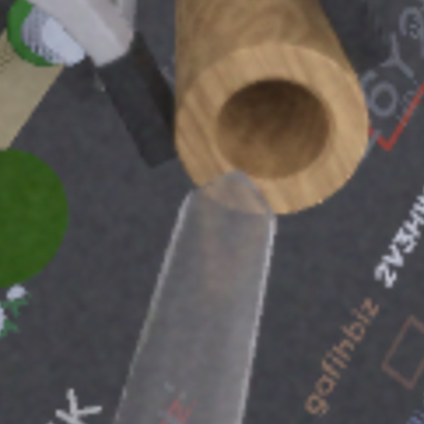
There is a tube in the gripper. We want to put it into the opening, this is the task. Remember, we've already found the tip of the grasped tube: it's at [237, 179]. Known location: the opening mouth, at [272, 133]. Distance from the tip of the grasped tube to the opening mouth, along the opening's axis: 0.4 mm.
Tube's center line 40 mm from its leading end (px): [196, 350]
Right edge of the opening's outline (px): [329, 126]
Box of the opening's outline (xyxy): [215, 82, 330, 183]
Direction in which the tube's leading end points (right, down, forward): [0.11, -0.43, 0.89]
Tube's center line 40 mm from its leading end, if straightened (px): [253, 356]
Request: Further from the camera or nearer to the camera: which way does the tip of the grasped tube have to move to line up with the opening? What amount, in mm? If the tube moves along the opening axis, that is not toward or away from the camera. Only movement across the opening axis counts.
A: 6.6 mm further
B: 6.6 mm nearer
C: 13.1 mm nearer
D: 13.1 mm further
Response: B
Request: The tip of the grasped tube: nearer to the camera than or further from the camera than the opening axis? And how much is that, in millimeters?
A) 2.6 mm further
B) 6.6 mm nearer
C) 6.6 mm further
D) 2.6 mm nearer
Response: C
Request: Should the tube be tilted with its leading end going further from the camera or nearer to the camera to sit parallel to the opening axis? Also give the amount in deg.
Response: Nearer, 2 deg
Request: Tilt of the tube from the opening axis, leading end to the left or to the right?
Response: Right
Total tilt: 10 deg
